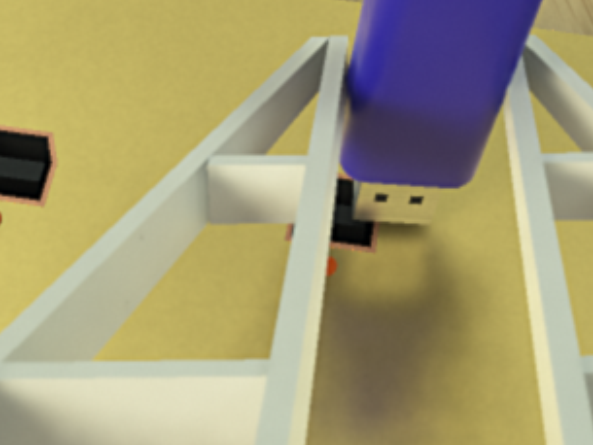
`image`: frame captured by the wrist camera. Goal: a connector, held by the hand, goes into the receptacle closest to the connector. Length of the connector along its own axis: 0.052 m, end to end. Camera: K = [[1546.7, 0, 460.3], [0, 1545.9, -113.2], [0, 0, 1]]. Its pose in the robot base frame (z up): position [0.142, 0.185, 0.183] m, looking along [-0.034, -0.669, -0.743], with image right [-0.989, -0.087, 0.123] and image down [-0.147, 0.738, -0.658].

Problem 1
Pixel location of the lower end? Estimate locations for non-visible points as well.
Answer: (391, 190)
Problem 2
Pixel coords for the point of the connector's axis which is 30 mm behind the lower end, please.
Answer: (436, 41)
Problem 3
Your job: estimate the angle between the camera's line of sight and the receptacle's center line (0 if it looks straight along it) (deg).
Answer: 30°
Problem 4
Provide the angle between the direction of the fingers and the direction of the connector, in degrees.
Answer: 51°
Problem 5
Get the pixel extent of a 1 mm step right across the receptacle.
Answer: 9.6
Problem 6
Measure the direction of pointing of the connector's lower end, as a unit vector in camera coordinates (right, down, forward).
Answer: [-0.17, 0.60, 0.79]
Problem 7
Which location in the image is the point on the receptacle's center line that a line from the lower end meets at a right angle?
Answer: (337, 200)
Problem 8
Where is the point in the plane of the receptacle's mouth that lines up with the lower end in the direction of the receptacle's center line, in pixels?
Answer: (390, 199)
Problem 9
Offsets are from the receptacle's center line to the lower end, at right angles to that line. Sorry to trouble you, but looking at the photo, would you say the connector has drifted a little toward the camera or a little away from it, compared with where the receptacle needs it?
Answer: away
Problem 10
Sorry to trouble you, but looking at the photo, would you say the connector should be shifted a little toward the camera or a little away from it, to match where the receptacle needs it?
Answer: toward
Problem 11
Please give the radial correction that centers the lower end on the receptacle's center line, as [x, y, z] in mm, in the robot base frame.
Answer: [5.4, 2.1, 0.0]
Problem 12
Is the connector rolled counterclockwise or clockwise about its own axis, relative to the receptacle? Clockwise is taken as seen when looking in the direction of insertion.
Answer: Counterclockwise
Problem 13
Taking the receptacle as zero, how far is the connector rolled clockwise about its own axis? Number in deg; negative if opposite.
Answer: -6
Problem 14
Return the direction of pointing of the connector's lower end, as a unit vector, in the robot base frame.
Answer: [0.05, -0.07, -1.00]
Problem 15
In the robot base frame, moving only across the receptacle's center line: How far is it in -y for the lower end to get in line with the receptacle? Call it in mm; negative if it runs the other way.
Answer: -2.1
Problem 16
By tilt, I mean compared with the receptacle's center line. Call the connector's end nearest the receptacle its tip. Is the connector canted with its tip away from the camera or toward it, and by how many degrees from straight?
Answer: Tip away from the camera, 4°
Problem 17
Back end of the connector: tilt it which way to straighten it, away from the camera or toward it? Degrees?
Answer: Away from the camera, 4°
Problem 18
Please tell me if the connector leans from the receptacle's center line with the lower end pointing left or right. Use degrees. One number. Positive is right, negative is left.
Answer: -3
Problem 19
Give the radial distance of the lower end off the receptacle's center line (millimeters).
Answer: 5.8 mm
